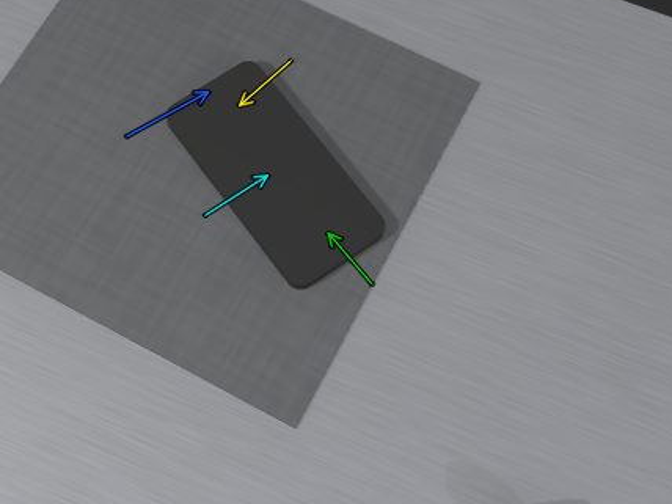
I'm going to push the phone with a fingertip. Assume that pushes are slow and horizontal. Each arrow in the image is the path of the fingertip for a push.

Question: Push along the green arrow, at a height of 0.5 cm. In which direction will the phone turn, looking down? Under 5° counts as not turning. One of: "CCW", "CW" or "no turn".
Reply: no turn
